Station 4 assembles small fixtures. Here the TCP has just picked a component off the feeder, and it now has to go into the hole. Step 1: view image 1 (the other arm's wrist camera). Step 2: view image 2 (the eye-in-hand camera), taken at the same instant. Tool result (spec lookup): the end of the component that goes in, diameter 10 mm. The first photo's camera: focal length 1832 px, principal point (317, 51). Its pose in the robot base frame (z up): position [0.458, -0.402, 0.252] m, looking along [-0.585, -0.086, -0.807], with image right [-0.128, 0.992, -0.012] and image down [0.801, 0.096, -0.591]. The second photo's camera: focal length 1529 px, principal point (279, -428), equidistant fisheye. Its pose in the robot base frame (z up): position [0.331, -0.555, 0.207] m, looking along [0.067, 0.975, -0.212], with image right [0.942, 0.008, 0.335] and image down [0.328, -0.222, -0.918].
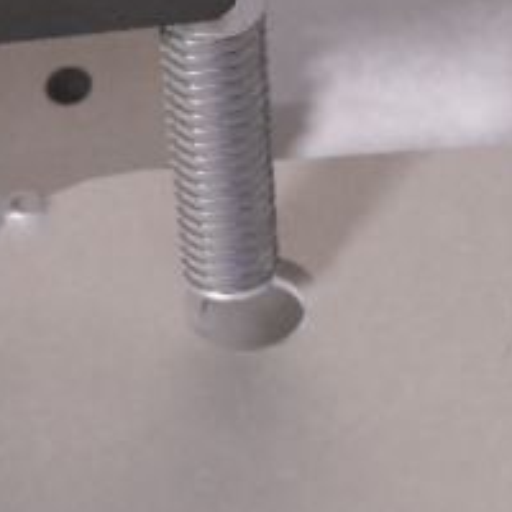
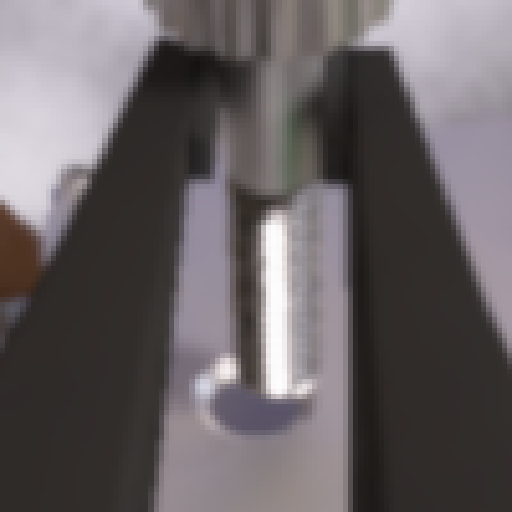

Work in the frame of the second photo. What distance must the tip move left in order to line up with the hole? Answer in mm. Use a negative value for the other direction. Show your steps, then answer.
Tip at (277, 370), hole at (254, 397)
Gap along the axis ≈ 6.4 mm
Pushed straight in, it lands at (275, 406)
Its miss has a component of 21.2 px right
Scale that way ≈ 8.76 px/mm
Offset = 21.2 / 8.76 = 2.4 mm
Answer: 2.4

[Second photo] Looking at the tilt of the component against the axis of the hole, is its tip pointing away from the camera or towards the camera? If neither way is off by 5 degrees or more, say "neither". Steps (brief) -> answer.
Tip at (277, 370)
30 mm back along its center line: (273, 169)
If it were straight, that would be at (288, 169)
The difference has a component of 0.4 px towards the camera
At about 6.07 px/mm, that's 0.4 / 6.07 = 0.1 mm
Its rear end leans asin(0.1 / 30) = 0° that way
Answer: neither

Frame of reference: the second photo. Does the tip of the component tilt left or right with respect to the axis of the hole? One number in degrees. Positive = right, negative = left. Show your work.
Tip at (277, 370)
30 mm back along its center line: (273, 169)
If it were straight, that would be at (288, 169)
The difference has a component of 15.2 px left
At about 9.93 px/mm, that's 15.2 / 9.93 = 1.5 mm
Its rear end leans asin(1.5 / 30) = 3° that way, so its tip points right
Answer: 3

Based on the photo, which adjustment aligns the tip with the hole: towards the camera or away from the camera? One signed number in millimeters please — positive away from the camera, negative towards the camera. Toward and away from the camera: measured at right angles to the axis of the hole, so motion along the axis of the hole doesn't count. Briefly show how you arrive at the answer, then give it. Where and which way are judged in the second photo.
The second photo: tip at (277, 370), hole at (254, 397)
The first photo: tip at (230, 270), hole at (252, 301)
Let g be the gap along the axis, d the offset away from the second photo's camera, and s the offset to the right in the second photo
s ≈ 2.4 mm
In the second photo it looks 3.3 mm out along the axis: 0.68 g + 0.74 d - 0.01 s = 3.3
In the first photo it looks -1.9 mm across the axis (right is positive): 0.97 d - 0.23 s = -1.9
Solving: g = 6.4 mm, d = -1.4 mm
Answer: 1.4
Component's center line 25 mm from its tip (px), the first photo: (215, 60)
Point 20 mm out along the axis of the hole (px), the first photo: (240, 149)
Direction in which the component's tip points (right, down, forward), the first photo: [0.03, 0.84, 0.55]
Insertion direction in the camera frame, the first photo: [0.04, 0.81, 0.59]
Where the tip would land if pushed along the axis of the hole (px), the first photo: (234, 316)

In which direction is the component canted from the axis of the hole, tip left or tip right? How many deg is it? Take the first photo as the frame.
Left, 1 degree
